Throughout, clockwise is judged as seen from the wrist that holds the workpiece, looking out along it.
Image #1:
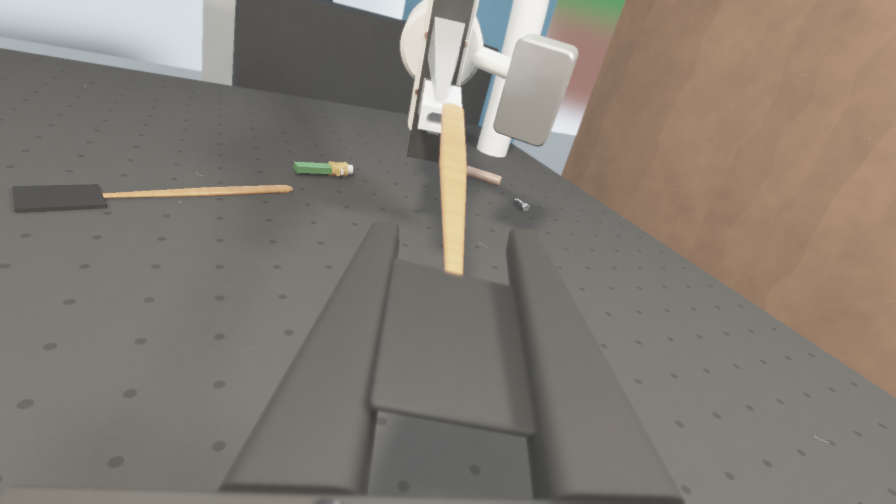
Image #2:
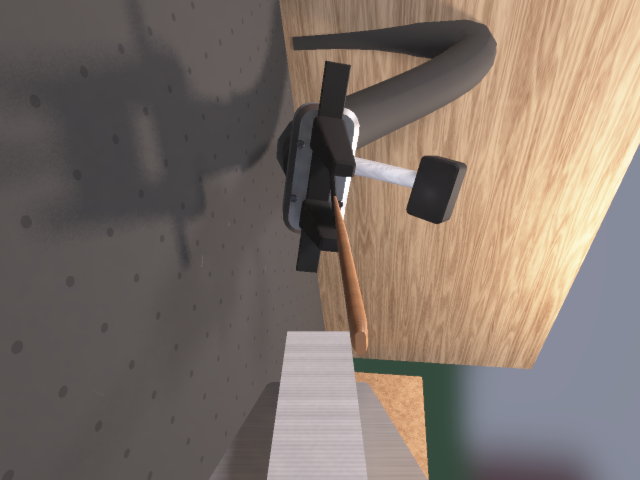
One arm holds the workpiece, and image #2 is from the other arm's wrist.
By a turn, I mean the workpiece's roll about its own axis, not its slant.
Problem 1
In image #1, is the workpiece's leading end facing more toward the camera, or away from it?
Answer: away
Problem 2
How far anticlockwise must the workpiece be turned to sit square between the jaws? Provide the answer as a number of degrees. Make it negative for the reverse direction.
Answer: 14
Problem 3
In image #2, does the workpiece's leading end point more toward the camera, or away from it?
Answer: toward
